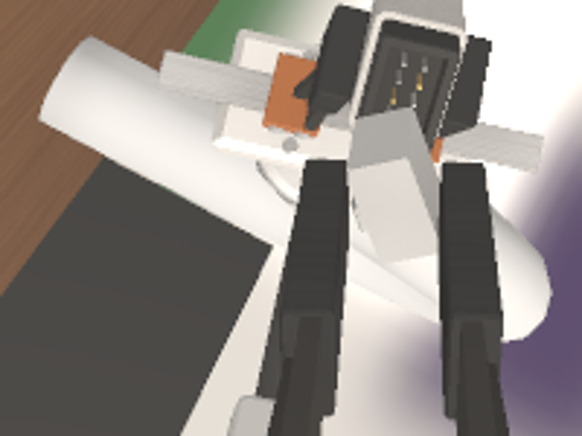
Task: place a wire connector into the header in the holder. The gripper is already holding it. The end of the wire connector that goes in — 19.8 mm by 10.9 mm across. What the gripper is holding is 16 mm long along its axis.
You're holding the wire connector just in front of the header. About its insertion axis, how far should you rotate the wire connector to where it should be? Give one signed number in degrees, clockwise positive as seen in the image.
+31°
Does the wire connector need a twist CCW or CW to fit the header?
It needs a 31° twist CW.
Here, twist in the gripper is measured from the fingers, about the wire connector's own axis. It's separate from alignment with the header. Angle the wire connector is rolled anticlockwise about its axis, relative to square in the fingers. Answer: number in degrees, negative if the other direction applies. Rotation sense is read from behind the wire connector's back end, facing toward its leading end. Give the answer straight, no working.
18
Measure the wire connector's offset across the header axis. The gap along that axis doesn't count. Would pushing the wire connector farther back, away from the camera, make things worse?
Yes
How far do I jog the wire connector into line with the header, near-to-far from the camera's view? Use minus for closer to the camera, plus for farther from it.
-4 mm
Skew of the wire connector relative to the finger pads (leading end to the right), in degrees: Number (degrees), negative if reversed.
3
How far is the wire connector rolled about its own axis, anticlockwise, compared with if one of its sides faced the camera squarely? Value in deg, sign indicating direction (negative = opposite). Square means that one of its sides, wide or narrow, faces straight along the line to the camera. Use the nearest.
22
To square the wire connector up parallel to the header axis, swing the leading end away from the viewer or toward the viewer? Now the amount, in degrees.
5° away
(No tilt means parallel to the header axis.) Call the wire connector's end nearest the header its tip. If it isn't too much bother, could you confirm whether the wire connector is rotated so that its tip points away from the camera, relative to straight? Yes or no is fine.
No
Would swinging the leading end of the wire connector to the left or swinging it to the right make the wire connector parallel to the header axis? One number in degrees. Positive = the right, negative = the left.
-3
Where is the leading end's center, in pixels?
(400, 154)
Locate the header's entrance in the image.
(406, 98)
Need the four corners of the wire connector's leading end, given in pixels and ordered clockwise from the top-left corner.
(355, 117), (412, 105), (443, 189), (388, 201)
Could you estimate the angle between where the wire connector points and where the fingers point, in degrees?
6
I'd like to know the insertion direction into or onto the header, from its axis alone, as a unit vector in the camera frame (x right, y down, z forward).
[0.01, -0.40, 0.92]
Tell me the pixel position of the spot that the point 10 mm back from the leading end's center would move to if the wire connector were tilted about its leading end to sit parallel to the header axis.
(399, 184)
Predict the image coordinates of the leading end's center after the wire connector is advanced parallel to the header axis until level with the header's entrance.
(400, 115)
